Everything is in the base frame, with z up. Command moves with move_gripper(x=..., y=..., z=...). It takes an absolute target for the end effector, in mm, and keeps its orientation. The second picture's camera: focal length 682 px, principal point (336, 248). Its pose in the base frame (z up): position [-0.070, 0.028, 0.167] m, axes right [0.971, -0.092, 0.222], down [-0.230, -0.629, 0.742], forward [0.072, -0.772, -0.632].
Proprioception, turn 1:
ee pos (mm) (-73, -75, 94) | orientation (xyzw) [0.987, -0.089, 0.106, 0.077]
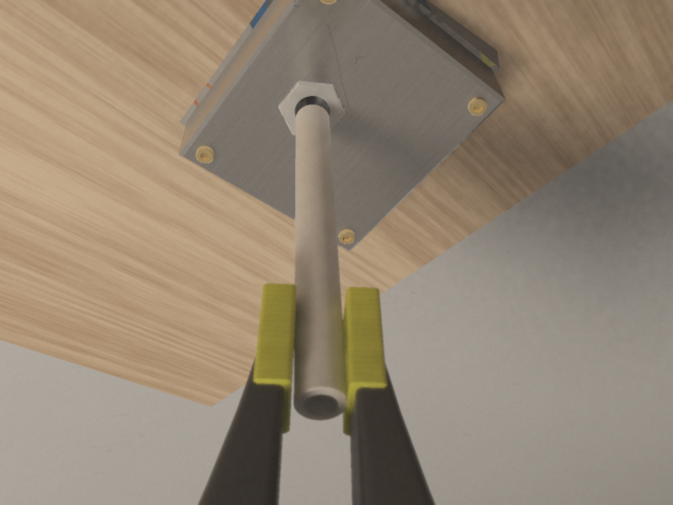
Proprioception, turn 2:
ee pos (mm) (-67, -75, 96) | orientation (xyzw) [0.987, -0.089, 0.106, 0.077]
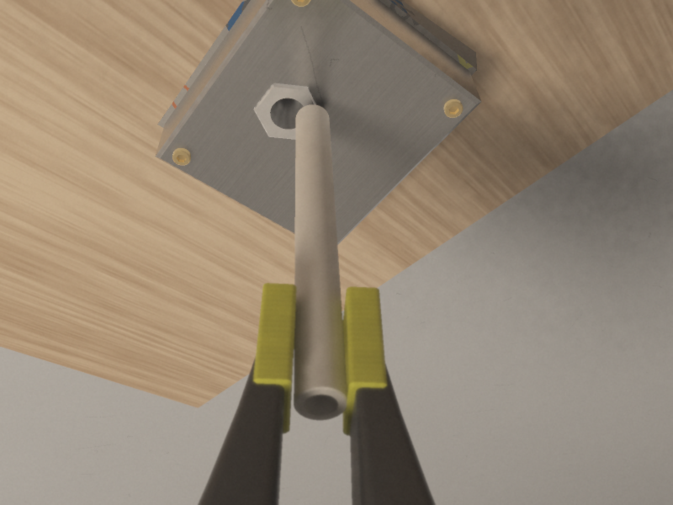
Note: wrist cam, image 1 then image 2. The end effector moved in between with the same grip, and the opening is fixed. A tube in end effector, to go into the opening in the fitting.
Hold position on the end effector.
move_gripper(x=-67, y=-75, z=96)
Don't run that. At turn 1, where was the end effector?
(-73, -75, 94)
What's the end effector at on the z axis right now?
96 mm
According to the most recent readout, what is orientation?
[0.987, -0.089, 0.106, 0.077]
